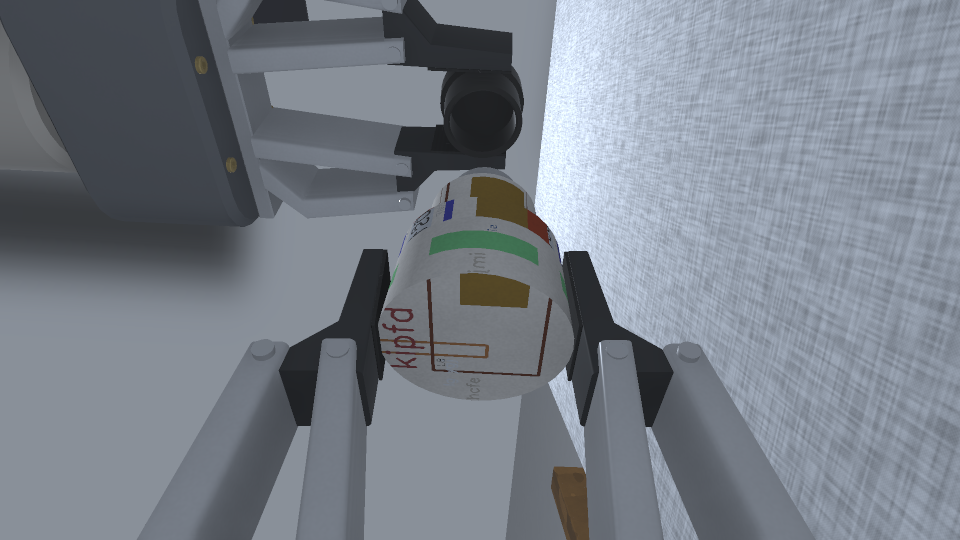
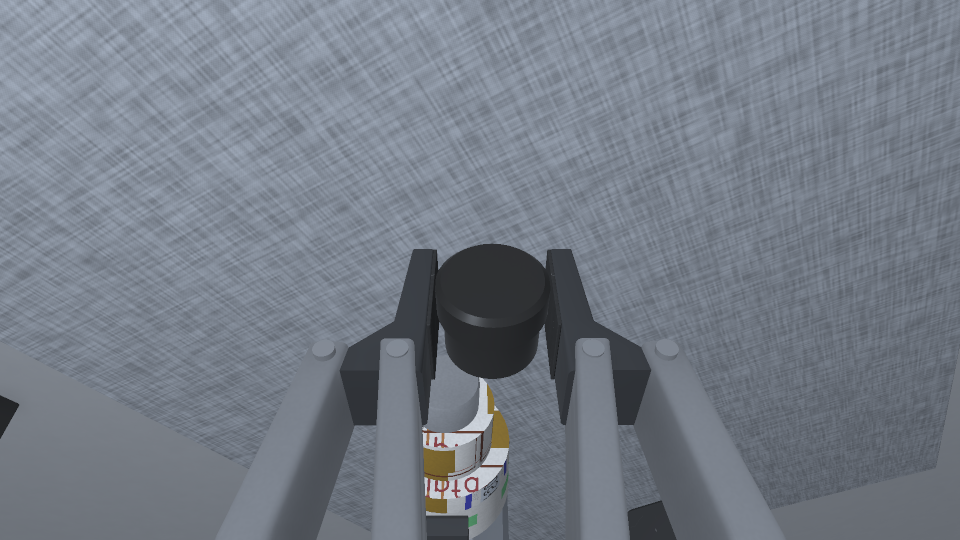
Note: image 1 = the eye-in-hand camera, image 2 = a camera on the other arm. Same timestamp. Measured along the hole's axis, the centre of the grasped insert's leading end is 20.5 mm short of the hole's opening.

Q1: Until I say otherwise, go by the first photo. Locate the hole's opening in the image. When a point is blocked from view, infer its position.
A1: [482, 123]

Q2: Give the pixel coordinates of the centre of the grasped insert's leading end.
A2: [484, 194]

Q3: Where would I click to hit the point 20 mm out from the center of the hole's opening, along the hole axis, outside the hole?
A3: [484, 154]

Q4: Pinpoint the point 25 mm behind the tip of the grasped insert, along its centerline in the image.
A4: [481, 247]

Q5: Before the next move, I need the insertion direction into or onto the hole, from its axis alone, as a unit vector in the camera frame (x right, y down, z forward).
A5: [-0.01, -0.66, 0.75]

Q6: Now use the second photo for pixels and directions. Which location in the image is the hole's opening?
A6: [491, 340]

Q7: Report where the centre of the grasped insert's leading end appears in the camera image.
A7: [444, 380]

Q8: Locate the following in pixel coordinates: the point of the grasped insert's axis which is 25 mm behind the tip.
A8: [445, 428]

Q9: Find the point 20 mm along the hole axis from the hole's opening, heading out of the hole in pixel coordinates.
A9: [490, 381]

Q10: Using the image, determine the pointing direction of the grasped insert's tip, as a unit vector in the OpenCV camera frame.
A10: [0.03, -0.75, -0.66]

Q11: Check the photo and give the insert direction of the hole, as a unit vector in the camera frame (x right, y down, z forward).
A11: [0.00, -0.71, -0.70]

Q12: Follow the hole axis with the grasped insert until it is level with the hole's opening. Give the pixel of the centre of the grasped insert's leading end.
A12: [441, 338]

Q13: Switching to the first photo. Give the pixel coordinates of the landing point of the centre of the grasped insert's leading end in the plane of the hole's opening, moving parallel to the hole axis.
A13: [483, 160]

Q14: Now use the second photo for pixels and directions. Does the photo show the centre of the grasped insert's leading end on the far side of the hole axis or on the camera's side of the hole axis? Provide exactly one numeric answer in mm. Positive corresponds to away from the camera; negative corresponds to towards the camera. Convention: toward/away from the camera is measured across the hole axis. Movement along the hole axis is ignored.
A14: 1.2

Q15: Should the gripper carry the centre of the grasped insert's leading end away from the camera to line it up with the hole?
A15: no

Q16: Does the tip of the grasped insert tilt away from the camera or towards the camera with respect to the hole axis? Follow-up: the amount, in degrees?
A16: 3.3° away

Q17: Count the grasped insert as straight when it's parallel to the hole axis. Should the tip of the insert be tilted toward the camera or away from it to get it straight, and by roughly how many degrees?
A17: Toward the camera, 3.3°

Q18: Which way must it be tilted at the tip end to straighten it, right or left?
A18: left

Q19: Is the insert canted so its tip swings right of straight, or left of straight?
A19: Right
